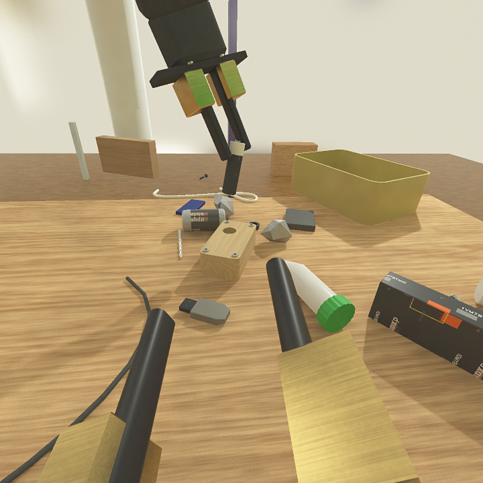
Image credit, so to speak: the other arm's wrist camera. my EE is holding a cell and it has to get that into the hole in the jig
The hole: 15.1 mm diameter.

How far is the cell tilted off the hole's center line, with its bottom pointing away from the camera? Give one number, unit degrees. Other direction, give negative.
-10
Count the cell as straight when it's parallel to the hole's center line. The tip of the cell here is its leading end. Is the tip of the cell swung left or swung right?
It's swung left.
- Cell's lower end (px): [228, 193]
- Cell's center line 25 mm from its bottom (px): [233, 168]
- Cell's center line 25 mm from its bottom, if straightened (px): [228, 168]
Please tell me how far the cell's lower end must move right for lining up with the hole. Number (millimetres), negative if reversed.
1
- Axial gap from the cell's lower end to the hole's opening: 43 mm
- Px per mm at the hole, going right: 0.9
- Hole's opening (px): [229, 230]
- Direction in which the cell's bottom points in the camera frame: [-0.19, 0.92, 0.34]
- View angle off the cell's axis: 80 degrees
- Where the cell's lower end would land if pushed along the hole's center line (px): [228, 230]
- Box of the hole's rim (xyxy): [222, 227, 236, 233]
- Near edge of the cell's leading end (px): [228, 194]
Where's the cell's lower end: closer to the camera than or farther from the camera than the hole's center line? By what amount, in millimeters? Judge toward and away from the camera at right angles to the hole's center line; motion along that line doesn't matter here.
Unclear from this view: somewhere between 4 mm closer and 6 mm farther. A closer look or another angle would help.
